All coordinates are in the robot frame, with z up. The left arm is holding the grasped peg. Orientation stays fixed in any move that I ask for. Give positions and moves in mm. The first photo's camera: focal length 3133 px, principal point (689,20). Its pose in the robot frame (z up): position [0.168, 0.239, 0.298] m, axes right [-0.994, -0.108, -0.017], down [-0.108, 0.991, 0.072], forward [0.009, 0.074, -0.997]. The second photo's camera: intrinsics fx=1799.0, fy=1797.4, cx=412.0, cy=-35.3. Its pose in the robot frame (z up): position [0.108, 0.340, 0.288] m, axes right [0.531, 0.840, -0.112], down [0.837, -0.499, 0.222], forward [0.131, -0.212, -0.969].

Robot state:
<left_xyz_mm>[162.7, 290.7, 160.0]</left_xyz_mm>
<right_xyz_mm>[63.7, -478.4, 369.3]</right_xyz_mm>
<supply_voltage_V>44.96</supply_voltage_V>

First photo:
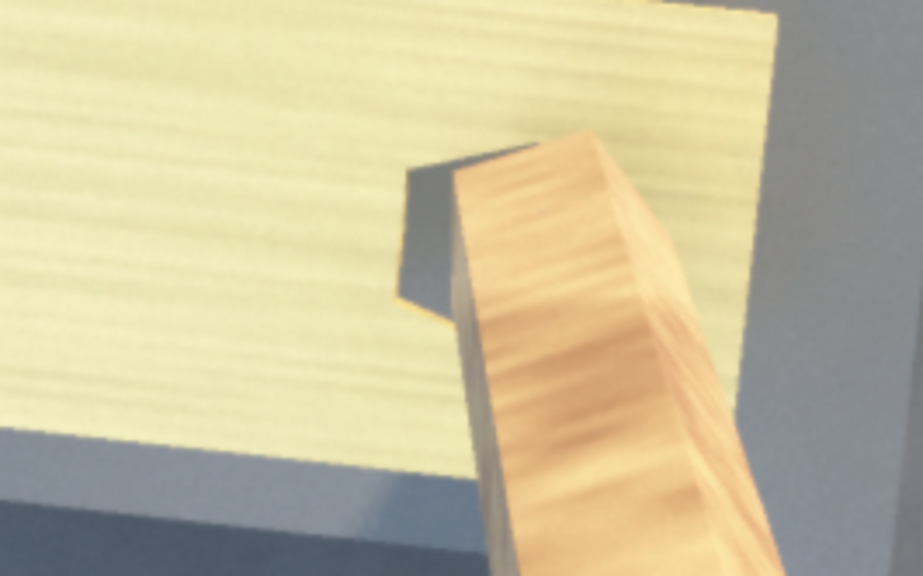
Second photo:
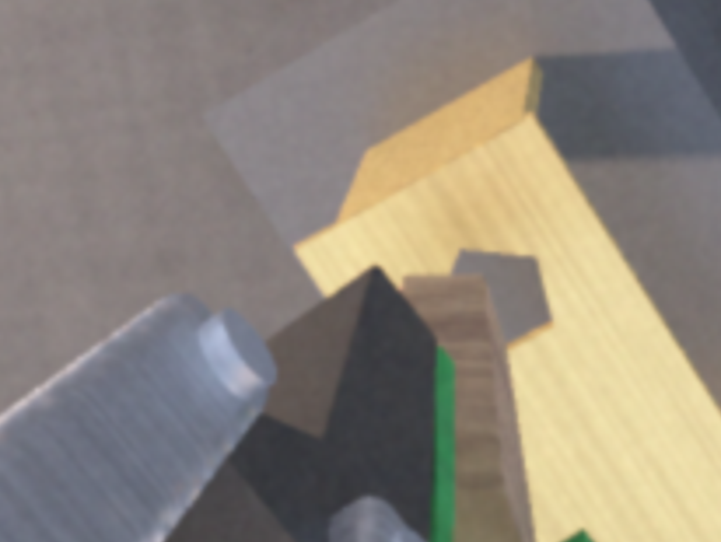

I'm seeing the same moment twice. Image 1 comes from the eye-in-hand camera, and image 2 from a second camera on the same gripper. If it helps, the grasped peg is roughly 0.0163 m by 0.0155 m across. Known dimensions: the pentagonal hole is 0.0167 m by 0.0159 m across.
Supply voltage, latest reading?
44.96 V

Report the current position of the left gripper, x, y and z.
[162.7, 290.7, 160.0]

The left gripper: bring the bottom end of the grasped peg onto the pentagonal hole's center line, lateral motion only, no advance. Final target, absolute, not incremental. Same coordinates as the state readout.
[167.7, 294.1, 160.0]
